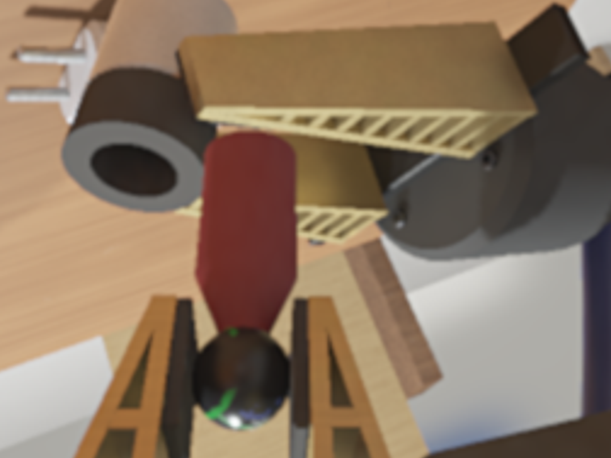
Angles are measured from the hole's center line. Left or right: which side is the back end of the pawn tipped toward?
Right
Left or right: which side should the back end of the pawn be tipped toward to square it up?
Left
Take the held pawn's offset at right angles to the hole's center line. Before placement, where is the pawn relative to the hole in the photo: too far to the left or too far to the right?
It's too far to the right.
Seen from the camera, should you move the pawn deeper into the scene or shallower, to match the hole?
Deeper
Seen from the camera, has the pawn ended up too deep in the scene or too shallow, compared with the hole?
Too shallow
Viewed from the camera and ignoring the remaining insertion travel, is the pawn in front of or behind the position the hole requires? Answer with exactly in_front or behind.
in_front
